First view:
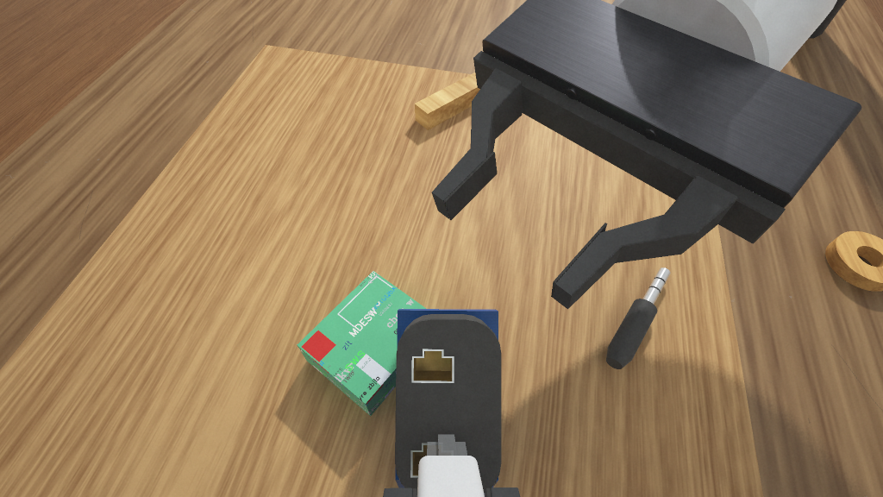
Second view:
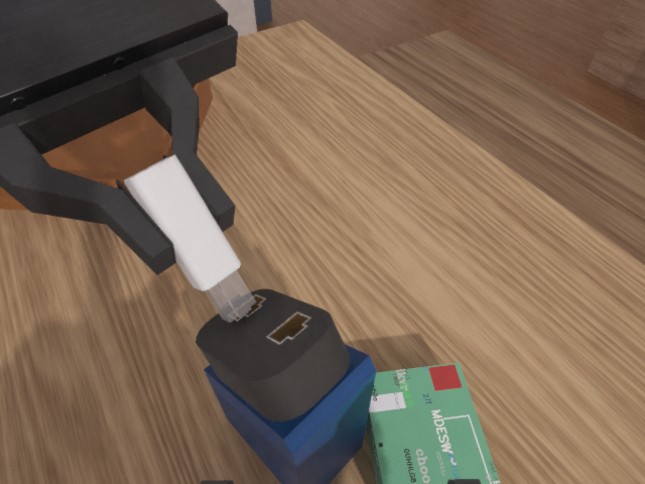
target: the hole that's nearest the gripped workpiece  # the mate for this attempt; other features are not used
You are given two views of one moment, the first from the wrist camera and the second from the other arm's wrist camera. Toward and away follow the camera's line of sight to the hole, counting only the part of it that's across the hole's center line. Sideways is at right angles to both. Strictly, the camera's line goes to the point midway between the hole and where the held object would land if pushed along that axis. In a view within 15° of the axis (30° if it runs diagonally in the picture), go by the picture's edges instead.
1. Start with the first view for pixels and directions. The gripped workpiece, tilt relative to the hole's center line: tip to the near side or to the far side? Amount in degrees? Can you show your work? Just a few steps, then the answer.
If it were straight, the gripped workpiece would be seen about 21° from end-on
It's seen about 25° from end-on
Its rear end leans 25 - 21 = 4° to the far side, so its tip points to the near side
Final answer: 4 degrees to the near side
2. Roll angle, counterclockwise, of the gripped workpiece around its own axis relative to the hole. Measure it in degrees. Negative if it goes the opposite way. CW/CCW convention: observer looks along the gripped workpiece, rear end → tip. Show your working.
Across its tip, its midline runs from [427, 452] to [465, 452]
Matched to the hole, that would run from [427, 452] to [465, 452]
So it's rolled about 0°
Final answer: 0
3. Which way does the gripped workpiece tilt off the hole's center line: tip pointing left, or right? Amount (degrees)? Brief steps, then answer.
Tip at [446, 452]
20 mm back along its center line: [448, 487]
If it were straight, that would be at [447, 482]
The difference has a component of 1.2 px right
At about 3.83 px/mm, that's 1.2 / 3.83 = 0.3 mm
Its rear end leans asin(0.3 / 20) = 1° that way, so its tip points left
Final answer: 1 degree left
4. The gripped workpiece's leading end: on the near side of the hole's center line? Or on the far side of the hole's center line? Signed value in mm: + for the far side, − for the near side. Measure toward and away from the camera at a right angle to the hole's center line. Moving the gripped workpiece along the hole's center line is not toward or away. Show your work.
The first view: tip at [446, 452], hole at [432, 464]
The second view: tip at [239, 311], hole at [246, 307]
Let g be the gap along the axis, d the offset away from the first view's camera, and s the offset to the right in the first view
s ≈ 4.3 mm
In the first view it looks -3.4 mm out along the axis: 0.38 g + 0.92 d - 0.03 s = -3.4
In the second view it looks 0.1 mm out along the axis: 0.9 g + 0.42 d - 0.13 s = 0.1
Solving: g = 3.0 mm, d = -4.8 mm
Final answer: -4.8
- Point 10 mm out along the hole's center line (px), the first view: [431, 478]
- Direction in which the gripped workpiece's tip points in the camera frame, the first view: [-0.03, -0.01, 1.00]
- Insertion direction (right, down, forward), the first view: [-0.01, 0.06, 1.00]
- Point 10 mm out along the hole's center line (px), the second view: [234, 285]
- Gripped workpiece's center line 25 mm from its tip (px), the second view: [202, 252]
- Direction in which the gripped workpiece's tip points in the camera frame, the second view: [0.42, 0.84, 0.35]
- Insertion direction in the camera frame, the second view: [0.37, 0.84, 0.40]
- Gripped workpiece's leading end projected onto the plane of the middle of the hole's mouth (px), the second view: [243, 317]
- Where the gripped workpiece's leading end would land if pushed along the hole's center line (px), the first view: [445, 448]
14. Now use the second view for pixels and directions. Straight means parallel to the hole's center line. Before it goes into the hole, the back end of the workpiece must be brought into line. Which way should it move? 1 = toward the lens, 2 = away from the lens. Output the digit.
1
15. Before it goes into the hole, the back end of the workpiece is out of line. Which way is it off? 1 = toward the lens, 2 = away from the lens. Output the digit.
2
